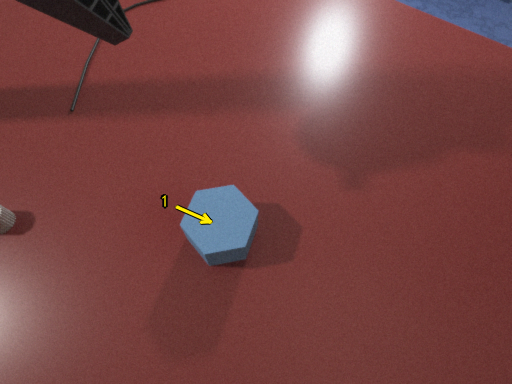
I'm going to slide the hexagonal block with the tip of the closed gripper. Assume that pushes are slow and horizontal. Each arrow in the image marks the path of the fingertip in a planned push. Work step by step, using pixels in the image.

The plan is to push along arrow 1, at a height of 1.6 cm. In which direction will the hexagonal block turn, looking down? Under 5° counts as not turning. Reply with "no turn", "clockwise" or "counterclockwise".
Center of mass: (221, 225)
Path: (177, 207) to (210, 221)
The line of the push goes through the center of mass.
That leaves almost no lever to turn it.
Answer: no turn
